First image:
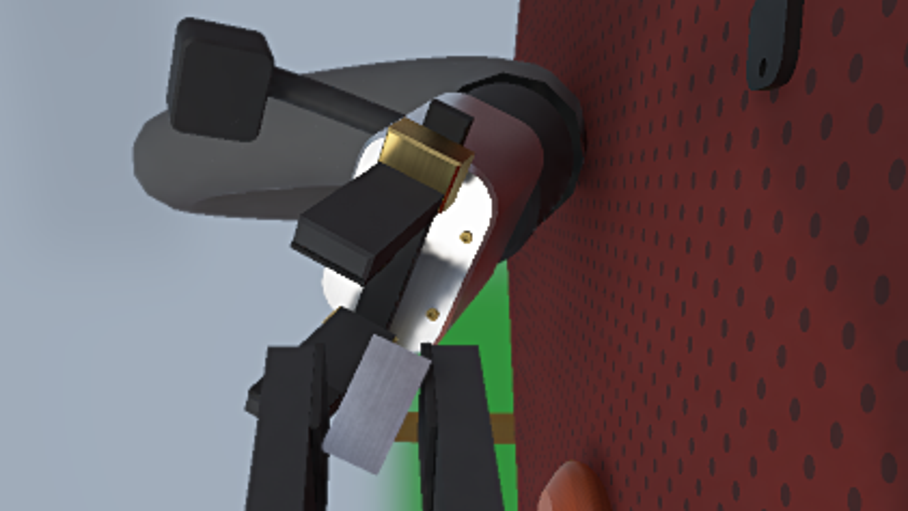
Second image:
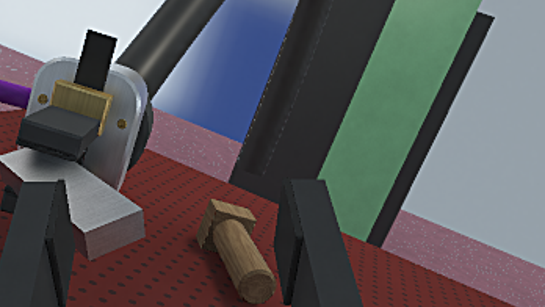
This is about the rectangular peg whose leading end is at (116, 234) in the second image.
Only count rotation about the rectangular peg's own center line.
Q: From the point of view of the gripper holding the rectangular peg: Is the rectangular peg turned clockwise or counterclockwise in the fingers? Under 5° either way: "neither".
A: Clockwise

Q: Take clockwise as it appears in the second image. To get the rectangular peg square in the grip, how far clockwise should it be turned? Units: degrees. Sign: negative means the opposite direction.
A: 26

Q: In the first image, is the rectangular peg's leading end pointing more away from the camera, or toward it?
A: Away

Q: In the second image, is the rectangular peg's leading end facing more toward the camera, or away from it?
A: Toward

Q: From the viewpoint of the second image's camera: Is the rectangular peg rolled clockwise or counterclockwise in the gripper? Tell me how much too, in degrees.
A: 26° counterclockwise
